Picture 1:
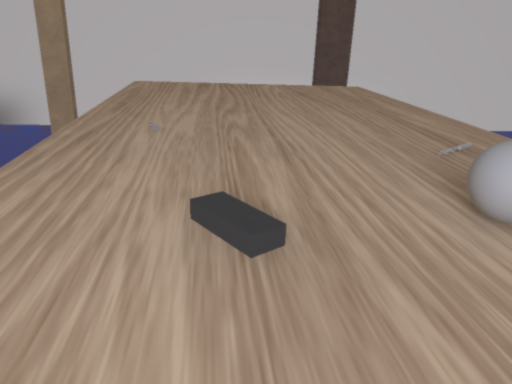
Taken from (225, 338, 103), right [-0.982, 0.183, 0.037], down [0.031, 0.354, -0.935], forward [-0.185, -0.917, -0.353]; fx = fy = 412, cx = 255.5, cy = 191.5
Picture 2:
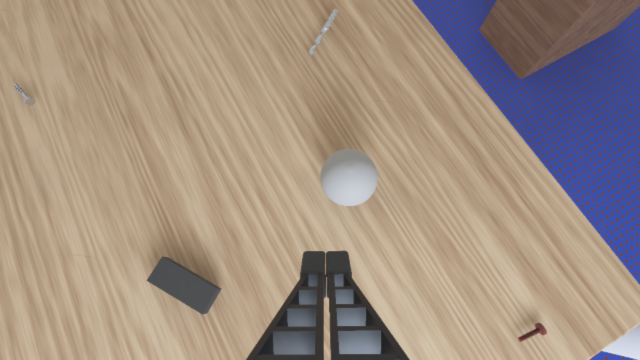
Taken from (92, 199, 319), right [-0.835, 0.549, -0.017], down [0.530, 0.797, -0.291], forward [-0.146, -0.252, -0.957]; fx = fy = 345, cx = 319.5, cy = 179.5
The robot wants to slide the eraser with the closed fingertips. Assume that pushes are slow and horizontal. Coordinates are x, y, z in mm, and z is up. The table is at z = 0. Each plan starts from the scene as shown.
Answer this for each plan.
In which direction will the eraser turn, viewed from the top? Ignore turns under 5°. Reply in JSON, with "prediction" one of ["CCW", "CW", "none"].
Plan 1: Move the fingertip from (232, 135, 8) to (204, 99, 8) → {"prediction": "CW"}
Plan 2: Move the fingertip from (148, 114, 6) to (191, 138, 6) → {"prediction": "CW"}
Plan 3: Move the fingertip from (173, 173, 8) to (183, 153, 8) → {"prediction": "none"}
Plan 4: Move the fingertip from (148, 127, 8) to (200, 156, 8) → {"prediction": "CW"}
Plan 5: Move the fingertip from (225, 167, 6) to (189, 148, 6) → {"prediction": "CCW"}
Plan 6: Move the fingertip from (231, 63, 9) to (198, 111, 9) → {"prediction": "CW"}
